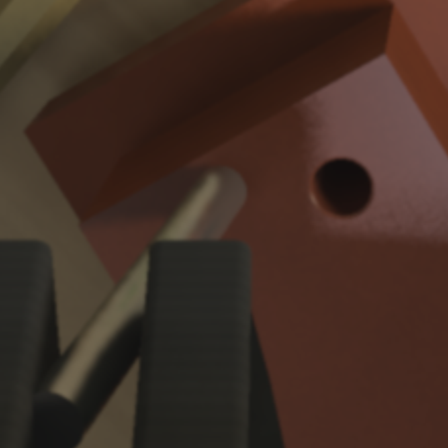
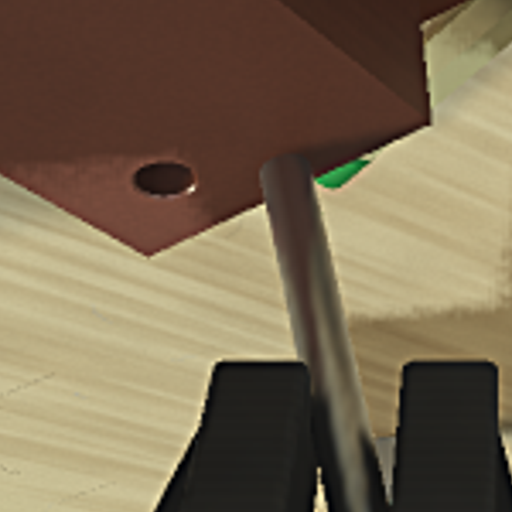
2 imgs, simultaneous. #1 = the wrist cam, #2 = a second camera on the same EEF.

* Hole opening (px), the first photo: (341, 188)
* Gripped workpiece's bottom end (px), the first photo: (222, 189)
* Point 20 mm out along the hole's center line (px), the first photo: (326, 260)
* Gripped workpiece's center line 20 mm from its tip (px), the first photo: (163, 270)
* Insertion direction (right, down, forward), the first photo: [0.12, -0.15, 0.98]
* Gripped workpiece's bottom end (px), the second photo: (285, 170)
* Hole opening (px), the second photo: (164, 181)
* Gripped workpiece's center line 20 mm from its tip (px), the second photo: (318, 323)
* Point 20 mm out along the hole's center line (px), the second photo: (160, 346)
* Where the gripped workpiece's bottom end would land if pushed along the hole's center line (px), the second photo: (285, 166)
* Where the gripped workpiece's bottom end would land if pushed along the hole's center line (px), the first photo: (222, 187)
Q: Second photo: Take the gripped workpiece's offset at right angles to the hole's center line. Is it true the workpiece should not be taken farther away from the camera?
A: No
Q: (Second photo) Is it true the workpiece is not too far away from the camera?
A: Yes
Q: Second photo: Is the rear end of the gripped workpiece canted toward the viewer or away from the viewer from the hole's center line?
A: Toward
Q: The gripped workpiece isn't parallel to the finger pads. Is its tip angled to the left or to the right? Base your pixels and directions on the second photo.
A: Left
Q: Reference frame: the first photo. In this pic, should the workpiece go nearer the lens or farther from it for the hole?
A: Nearer
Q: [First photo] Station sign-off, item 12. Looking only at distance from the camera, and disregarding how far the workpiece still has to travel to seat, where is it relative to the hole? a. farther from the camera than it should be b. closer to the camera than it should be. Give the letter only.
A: a
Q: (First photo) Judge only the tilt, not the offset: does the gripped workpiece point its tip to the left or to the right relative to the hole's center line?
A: Right
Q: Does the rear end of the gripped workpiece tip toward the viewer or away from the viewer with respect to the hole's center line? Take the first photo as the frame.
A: Away
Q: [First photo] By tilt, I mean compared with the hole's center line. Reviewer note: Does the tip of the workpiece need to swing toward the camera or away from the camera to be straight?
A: The tip needs to swing 6° away from the camera.
